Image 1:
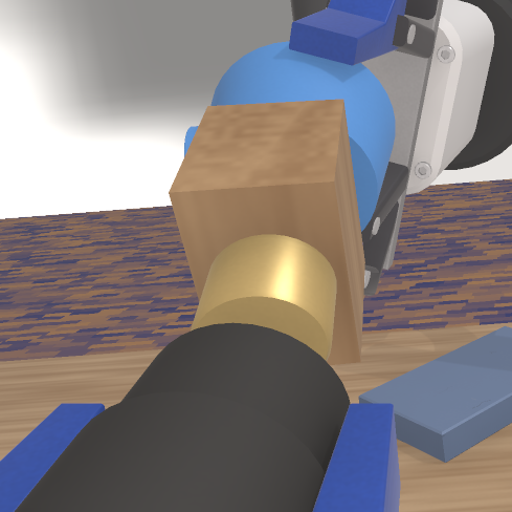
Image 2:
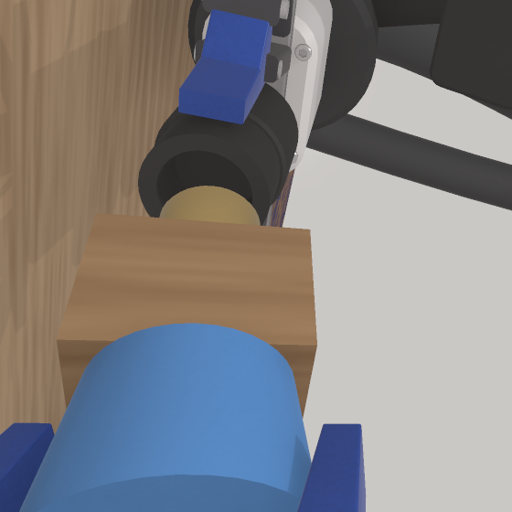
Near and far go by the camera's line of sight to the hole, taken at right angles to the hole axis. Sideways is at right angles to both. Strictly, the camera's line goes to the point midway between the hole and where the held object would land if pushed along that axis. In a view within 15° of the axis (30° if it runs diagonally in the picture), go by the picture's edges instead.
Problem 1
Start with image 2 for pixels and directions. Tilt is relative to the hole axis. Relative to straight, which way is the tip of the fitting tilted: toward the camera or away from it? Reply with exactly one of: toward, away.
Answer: toward
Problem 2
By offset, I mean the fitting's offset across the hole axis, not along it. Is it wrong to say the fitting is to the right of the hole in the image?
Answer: No
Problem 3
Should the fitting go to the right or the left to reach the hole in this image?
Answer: The left
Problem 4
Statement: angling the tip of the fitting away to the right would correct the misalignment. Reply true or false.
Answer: true
